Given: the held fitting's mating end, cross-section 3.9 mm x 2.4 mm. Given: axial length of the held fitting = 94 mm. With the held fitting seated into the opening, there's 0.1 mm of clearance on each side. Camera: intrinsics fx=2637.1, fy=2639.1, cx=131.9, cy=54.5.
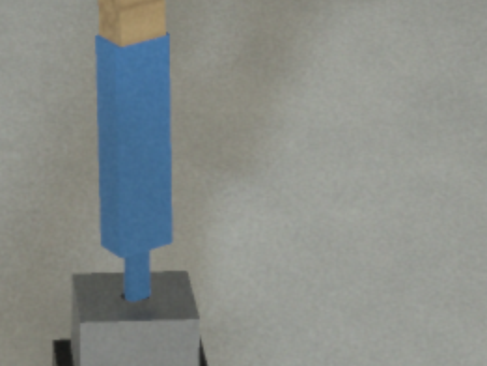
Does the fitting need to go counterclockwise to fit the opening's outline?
No

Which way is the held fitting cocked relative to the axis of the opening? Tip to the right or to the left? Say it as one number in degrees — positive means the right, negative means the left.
2

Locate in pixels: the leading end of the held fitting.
[137, 296]

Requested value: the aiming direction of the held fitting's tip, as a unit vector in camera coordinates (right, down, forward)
[0.02, 0.93, 0.38]

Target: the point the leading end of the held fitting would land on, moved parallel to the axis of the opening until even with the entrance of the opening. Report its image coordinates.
[137, 306]

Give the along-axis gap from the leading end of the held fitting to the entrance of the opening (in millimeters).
1.6 mm

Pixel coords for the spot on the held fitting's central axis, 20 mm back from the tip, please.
[135, 166]

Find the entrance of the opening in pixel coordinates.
[135, 296]

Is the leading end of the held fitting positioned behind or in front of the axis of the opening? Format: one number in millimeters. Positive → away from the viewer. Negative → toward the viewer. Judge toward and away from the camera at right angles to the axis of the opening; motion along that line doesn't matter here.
-3.3

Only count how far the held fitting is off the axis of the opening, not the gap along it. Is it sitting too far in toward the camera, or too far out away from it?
Too far in toward the camera
